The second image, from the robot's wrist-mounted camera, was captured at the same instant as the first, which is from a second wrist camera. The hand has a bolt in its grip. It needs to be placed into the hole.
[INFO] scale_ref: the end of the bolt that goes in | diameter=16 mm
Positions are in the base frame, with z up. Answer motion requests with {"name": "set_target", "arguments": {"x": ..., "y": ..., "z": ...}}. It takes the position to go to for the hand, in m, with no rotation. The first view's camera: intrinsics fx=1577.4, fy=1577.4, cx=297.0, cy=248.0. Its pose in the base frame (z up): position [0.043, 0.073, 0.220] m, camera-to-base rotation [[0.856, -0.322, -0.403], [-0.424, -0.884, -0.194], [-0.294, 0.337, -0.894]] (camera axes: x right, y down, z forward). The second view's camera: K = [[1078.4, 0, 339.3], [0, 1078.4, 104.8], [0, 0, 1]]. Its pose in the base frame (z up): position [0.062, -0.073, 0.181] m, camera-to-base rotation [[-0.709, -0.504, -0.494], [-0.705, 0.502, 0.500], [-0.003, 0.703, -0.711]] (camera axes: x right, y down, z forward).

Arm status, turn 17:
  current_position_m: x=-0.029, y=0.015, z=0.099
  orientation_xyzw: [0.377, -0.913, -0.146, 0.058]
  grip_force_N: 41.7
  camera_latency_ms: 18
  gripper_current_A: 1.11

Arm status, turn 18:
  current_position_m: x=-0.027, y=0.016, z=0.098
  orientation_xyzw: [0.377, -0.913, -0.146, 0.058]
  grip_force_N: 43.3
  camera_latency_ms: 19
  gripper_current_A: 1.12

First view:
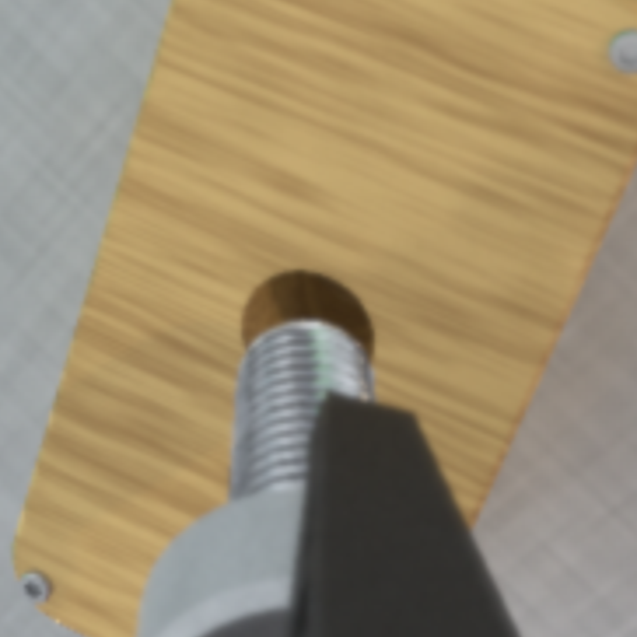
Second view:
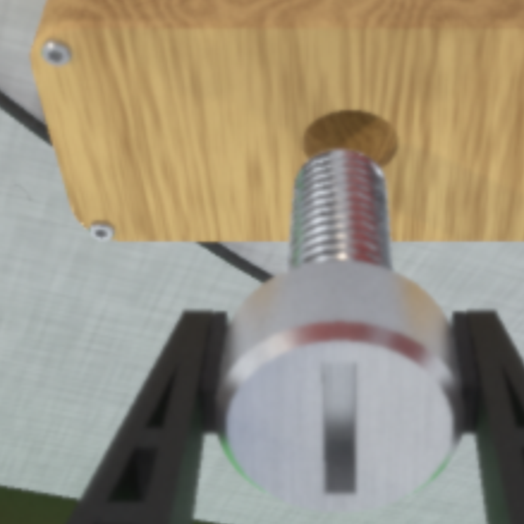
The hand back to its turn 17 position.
{"name": "set_target", "arguments": {"x": -0.029, "y": 0.015, "z": 0.099}}

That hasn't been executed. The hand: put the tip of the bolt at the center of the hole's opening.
{"name": "set_target", "arguments": {"x": -0.031, "y": 0.017, "z": 0.085}}

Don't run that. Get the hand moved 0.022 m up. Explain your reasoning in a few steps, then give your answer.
Now at x=-0.027, y=0.016, z=0.098
Move by x=0.000, y=0.000, z=0.022
x: -0.027 + 0.000 = -0.027
y: 0.016 + 0.000 = 0.016
z: 0.098 + 0.022 = 0.120
Final answer: {"name": "set_target", "arguments": {"x": -0.027, "y": 0.016, "z": 0.120}}
